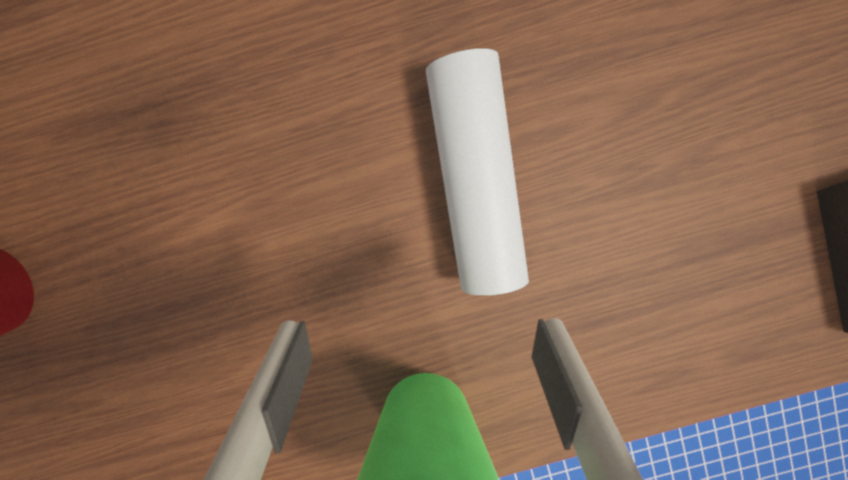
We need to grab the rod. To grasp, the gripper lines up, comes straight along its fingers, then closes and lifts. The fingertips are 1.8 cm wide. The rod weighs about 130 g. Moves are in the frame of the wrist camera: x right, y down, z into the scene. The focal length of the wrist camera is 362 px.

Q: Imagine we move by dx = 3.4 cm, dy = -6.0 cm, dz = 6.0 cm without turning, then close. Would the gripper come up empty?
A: Yes.
